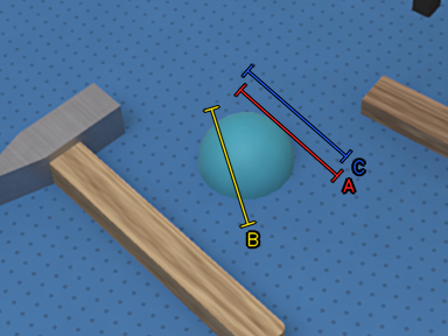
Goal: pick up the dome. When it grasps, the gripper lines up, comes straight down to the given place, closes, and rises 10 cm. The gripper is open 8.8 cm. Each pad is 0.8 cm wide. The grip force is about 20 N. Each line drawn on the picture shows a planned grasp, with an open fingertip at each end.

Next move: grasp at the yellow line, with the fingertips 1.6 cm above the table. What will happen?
It slips out of the fingers as they lift.
